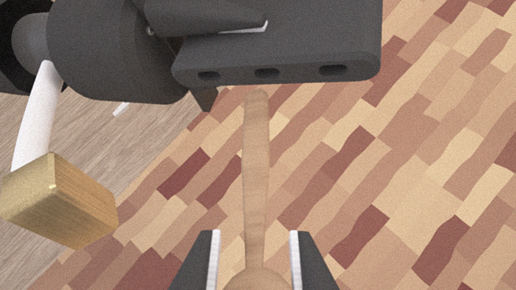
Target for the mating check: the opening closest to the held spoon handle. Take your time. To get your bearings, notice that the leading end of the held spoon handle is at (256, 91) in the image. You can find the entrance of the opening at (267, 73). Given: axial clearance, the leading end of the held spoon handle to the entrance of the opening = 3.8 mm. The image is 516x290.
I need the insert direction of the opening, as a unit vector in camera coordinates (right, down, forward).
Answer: [0.21, -0.83, 0.51]

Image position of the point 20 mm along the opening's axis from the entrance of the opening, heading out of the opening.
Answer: (257, 106)

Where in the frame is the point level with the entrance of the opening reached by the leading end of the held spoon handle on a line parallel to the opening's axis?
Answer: (258, 86)

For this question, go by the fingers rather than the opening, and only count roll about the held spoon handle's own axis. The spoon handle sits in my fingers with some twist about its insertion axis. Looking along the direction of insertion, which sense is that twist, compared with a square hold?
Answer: Counterclockwise

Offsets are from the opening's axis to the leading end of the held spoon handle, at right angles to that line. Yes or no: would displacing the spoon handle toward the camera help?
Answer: Yes

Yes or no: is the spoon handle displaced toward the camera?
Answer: No

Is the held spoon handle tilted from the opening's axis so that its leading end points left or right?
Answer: Left

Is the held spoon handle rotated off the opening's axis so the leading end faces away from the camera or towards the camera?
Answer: Away
